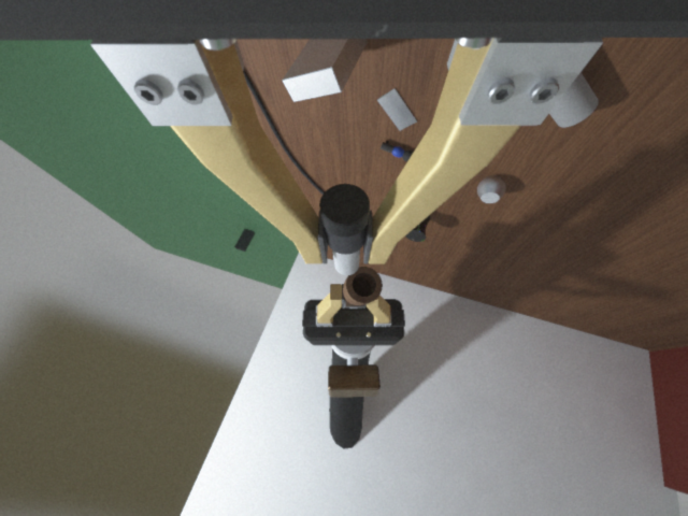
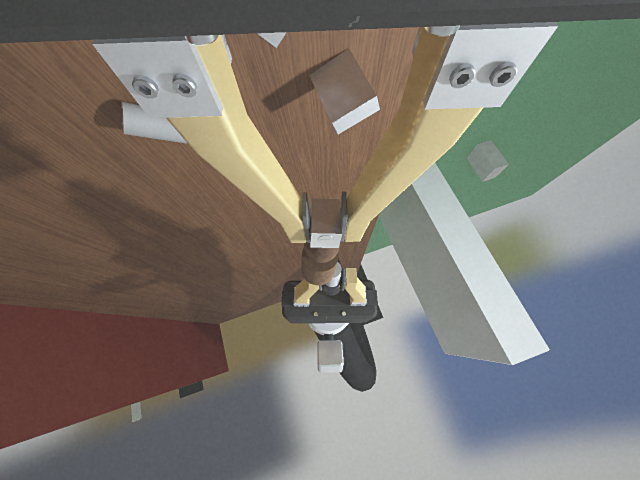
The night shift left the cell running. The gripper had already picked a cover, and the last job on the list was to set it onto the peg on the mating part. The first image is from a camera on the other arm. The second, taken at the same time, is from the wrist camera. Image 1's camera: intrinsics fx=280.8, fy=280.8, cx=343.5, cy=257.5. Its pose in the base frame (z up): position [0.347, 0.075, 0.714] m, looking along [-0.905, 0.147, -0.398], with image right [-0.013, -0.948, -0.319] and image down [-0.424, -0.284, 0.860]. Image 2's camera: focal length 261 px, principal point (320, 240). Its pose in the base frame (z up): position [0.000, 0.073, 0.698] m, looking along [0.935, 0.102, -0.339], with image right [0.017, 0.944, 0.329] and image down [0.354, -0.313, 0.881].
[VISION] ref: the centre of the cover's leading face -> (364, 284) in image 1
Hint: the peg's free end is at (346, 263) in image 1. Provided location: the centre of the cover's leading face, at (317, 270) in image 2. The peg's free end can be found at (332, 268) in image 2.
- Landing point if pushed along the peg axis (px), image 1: (365, 274)

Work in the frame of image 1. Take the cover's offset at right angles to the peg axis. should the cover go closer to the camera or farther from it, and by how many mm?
farther from the camera, 5.7 mm

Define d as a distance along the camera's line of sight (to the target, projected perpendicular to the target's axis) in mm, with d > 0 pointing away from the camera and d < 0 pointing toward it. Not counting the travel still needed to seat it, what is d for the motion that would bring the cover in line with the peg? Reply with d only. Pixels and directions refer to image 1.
5.7
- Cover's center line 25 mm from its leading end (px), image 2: (320, 252)
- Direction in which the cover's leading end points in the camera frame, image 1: [0.08, -0.23, -0.97]
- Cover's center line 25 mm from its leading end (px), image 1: (359, 289)
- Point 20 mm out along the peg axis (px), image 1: (347, 275)

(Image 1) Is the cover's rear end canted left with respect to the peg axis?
Yes

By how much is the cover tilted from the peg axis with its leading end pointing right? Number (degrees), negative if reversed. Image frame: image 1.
6
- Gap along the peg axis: 19.4 mm

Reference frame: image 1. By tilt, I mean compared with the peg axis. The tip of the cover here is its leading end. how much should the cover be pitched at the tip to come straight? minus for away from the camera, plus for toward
-10°

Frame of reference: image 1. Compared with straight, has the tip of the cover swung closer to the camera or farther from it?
closer

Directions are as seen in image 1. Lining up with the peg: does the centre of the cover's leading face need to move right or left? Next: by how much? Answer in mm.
11.0 mm left
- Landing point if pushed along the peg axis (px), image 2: (318, 277)
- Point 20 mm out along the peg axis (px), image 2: (332, 260)
